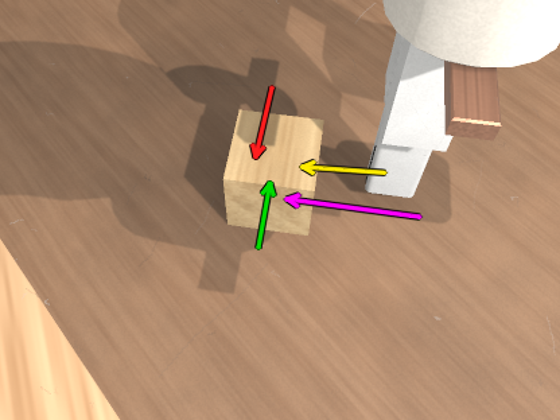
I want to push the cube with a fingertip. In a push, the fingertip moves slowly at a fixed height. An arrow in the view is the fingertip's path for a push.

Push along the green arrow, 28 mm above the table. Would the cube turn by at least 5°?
No.

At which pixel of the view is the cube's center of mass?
[274, 173]

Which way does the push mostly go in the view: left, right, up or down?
up

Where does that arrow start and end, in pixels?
From [258, 247] to [270, 183]
